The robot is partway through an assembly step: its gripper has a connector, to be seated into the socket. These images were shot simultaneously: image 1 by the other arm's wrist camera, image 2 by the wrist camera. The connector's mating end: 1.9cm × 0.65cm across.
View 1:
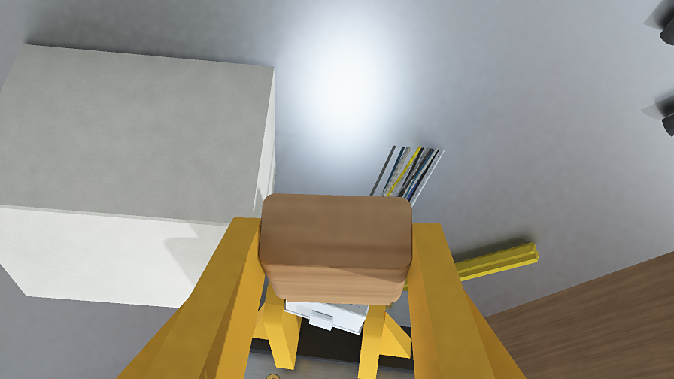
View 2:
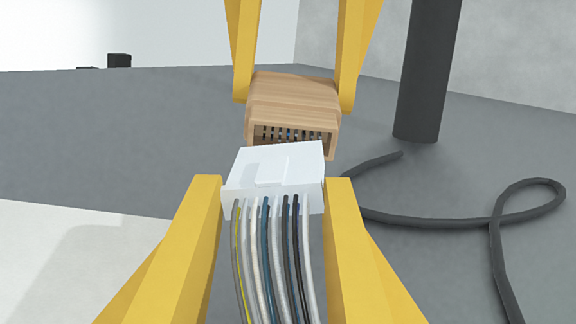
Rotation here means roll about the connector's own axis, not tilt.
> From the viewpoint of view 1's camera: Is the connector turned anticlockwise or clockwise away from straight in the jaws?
Clockwise

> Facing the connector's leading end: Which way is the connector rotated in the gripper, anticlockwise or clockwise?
Clockwise

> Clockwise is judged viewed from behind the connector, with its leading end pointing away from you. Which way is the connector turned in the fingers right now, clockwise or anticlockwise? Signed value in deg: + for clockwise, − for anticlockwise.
-9

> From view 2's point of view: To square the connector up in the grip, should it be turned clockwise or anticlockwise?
Clockwise
